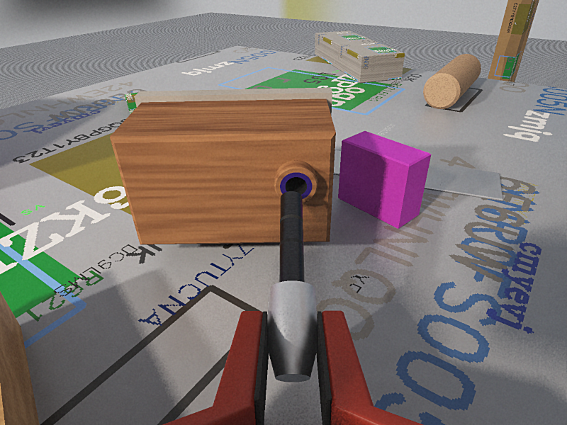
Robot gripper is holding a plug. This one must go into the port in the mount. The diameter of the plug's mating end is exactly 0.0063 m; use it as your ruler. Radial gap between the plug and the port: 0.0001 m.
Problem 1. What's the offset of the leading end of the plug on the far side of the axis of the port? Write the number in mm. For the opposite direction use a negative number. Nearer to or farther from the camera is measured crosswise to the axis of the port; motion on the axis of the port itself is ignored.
0.2

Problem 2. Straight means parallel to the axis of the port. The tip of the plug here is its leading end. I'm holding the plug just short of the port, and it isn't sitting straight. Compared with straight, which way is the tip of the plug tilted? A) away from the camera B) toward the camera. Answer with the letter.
B

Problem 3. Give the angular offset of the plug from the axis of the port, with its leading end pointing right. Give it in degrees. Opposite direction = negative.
1

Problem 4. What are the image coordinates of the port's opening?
(296, 186)

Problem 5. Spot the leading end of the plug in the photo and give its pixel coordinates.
(291, 195)

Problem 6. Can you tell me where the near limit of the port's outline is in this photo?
(295, 177)

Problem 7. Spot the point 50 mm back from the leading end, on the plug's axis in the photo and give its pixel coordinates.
(292, 376)

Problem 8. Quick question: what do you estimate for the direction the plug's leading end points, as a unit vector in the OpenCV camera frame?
[0.01, -0.81, 0.58]

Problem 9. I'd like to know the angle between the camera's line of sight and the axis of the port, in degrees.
30°

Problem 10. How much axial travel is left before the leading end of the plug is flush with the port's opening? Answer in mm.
4.7 mm

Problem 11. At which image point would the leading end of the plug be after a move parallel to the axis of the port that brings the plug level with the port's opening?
(291, 187)

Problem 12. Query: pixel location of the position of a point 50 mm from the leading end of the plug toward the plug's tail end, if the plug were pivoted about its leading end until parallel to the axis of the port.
(295, 334)

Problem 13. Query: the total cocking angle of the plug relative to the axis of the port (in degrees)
21°

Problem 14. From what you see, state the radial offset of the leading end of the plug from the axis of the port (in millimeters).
1.5 mm
